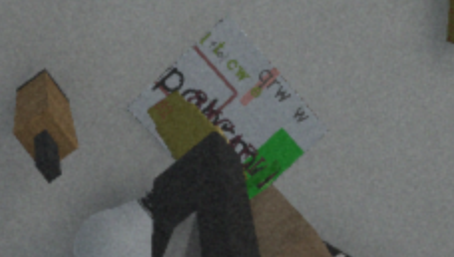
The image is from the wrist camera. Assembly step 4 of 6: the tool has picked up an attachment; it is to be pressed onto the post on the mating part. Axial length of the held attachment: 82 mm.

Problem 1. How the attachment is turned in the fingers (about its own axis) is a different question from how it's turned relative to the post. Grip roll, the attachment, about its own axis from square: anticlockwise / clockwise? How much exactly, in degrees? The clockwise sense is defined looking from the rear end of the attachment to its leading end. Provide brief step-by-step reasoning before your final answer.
Across its leading end, its midline runs from [157, 127] to [188, 107]
Square in the fingers, that would run from [159, 130] to [186, 104]
So it's rolled about 10° clockwise
Final answer: clockwise, 10 deg

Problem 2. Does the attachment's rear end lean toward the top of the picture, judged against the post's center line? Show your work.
Leading end at [173, 117]
50 mm back along its center line: [234, 196]
If it were straight, that would be at [224, 183]
The difference has a component of 14.2 px toward the bottom of the picture
At about 6.35 px/mm, that's 14.2 / 6.35 = 2.2 mm
Its rear end leans asin(2.2 / 50) = 3° that way, so its leading end points toward the top of the picture
Final answer: no

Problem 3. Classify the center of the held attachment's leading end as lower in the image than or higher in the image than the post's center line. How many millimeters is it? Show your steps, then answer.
Leading end at [173, 117], post at [48, 169]
Gap along the axis ≈ 5.2 mm
Pushed straight on, it lands at [169, 112]
Its miss has a component of 53.9 px toward the top of the picture
Scale that way ≈ 4.65 px/mm
Offset = 53.9 / 4.65 = 11.6 mm
Final answer: higher, 11.6 mm

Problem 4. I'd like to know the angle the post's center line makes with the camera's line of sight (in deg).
15 deg
